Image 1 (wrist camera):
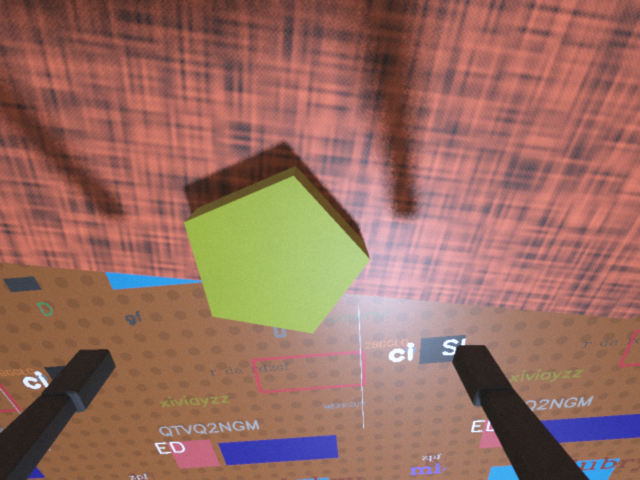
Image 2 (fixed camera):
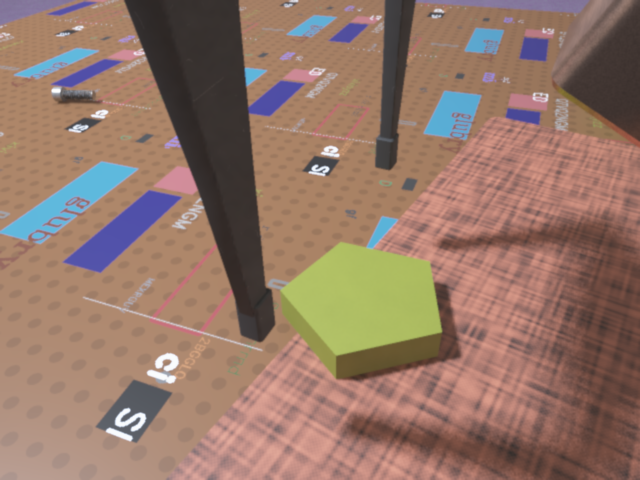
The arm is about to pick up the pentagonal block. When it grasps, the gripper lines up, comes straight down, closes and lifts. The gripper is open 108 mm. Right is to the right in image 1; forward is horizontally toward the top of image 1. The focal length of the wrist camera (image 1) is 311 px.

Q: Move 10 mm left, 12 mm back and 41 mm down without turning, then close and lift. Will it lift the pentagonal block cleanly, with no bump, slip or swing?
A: Yes.
